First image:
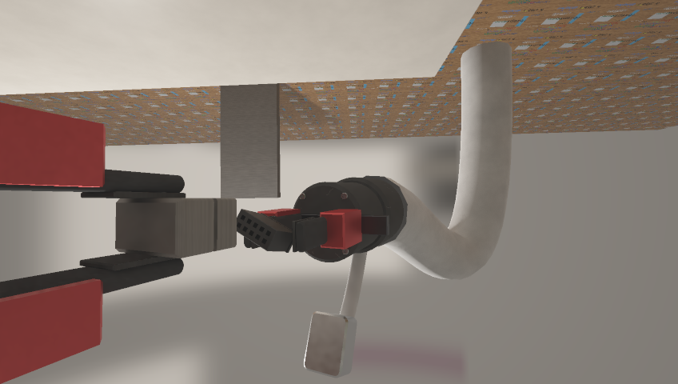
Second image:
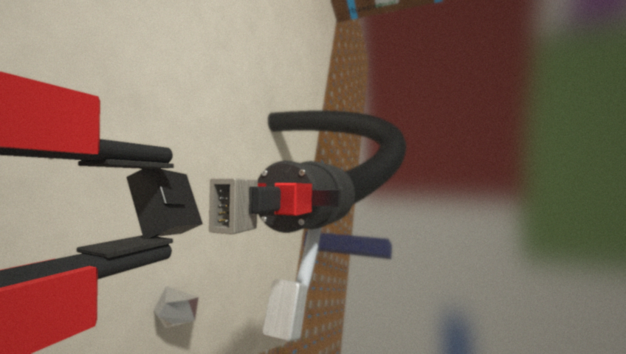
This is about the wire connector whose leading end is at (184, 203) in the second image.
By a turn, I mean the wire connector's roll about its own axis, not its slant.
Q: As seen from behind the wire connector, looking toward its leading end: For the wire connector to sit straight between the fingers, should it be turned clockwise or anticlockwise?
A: clockwise

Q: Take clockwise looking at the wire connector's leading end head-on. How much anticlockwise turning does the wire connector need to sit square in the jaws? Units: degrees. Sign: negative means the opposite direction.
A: 24

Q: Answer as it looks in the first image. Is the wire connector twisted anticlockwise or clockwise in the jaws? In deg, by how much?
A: 24° clockwise

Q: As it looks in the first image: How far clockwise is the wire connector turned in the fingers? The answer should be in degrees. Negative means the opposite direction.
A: 24

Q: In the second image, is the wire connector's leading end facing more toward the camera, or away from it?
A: away
